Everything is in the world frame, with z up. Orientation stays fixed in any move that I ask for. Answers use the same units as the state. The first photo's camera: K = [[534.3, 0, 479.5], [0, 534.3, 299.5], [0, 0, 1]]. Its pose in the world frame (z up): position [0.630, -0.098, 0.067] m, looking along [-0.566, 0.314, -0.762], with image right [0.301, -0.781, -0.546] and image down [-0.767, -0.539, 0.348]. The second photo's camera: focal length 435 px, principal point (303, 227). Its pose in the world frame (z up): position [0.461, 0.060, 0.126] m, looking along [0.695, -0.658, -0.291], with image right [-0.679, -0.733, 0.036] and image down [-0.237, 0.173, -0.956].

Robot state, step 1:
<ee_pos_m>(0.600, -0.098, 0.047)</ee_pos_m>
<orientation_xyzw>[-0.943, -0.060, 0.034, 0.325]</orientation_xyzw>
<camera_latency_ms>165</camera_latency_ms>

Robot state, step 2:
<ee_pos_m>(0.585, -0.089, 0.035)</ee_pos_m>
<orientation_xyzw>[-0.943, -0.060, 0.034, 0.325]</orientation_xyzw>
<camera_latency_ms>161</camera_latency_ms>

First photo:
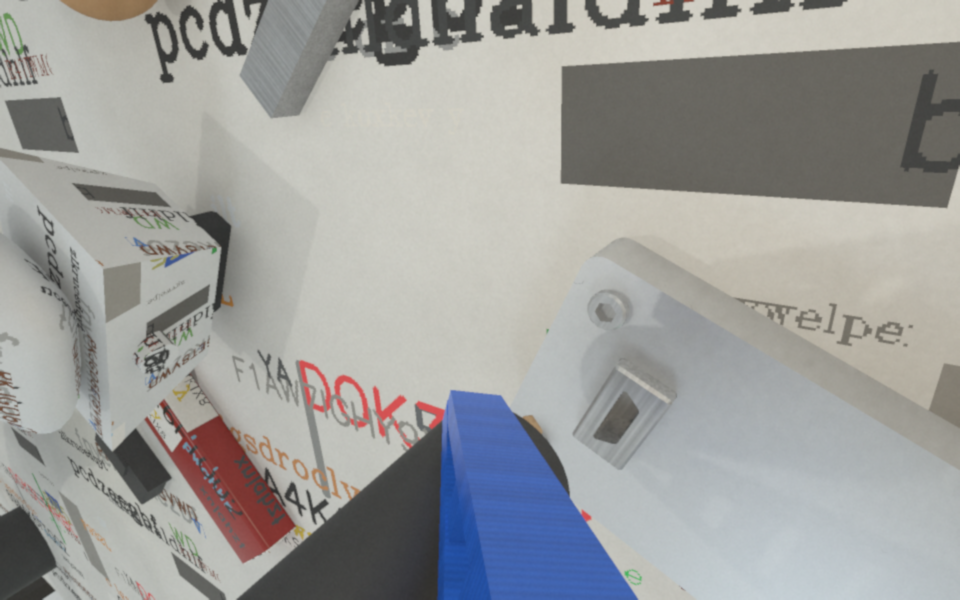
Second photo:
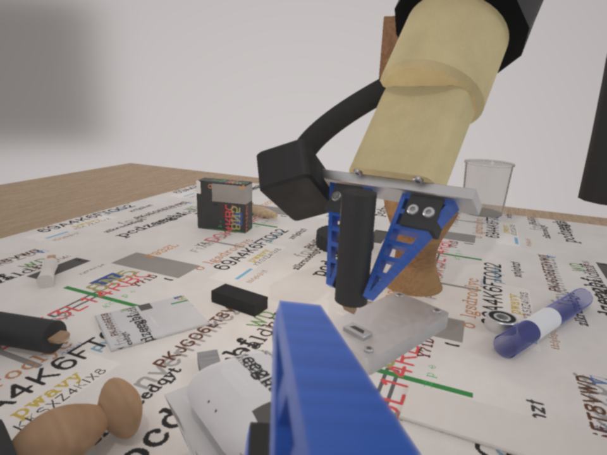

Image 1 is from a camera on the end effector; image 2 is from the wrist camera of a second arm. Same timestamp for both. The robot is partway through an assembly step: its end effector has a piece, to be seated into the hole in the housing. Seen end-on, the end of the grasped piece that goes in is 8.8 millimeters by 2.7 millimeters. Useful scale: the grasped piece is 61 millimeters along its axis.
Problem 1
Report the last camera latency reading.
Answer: 161 ms

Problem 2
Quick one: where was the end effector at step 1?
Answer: (0.600, -0.098, 0.047)

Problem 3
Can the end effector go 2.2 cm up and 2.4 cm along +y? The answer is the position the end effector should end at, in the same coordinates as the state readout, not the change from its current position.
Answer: (0.585, -0.065, 0.057)
